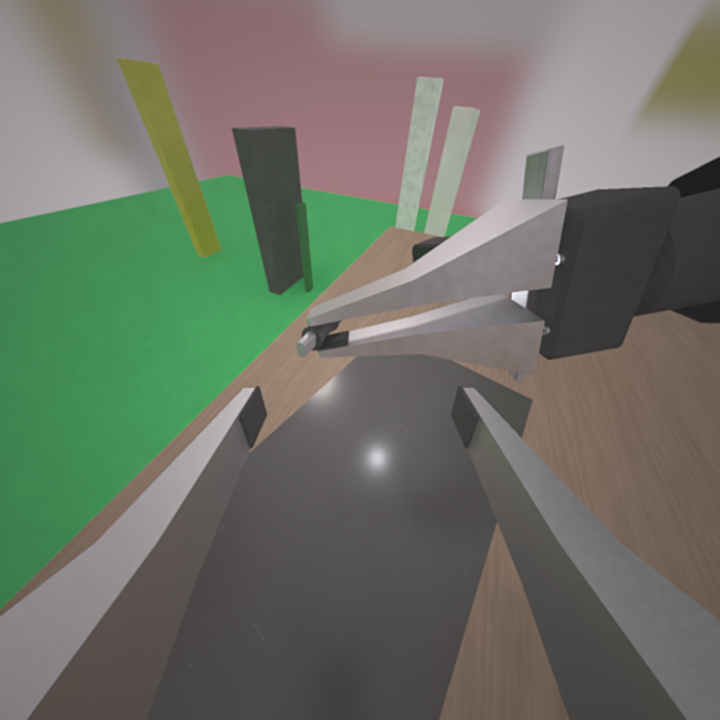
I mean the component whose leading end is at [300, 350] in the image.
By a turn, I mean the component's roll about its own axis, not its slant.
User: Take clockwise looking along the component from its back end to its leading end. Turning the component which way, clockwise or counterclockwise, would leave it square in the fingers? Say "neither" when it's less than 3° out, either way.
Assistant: clockwise

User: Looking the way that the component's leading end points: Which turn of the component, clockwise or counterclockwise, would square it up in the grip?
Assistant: clockwise
